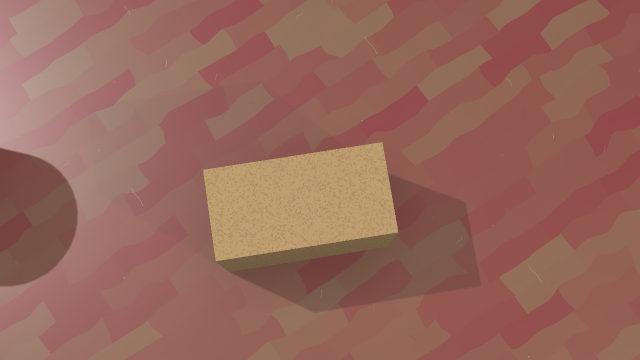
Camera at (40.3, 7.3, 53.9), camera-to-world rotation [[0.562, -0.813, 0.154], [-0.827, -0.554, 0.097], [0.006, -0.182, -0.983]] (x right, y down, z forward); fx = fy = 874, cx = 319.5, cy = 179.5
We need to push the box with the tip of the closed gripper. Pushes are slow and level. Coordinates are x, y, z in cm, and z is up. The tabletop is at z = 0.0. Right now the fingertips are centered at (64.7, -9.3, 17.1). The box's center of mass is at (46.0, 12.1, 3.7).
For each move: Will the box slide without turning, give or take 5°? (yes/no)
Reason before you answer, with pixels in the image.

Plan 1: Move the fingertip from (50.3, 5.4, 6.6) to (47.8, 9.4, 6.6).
Center of mass: (301, 210)
Path: (445, 206) to (358, 204)
The line of the push goes through the center of mass.
That leaves almost no lever to turn it.
Answer: yes
